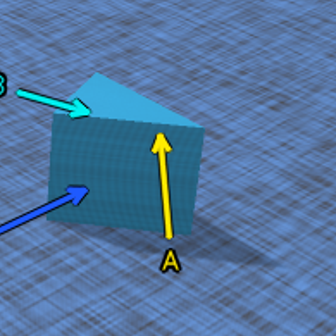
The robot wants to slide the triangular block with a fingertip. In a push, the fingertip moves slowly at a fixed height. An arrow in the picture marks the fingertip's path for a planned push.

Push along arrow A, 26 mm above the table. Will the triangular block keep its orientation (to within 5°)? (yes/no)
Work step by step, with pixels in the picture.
The push goes from (169, 236) to (160, 136).
In the picture, it goes mostly up.
The center of mass is at (112, 157). Projected to the push's height, it's at (114, 137).
The push's line passes right of the center of mass.
Pushing up, right of the center of mass, turns it counterclockwise.
Answer: no
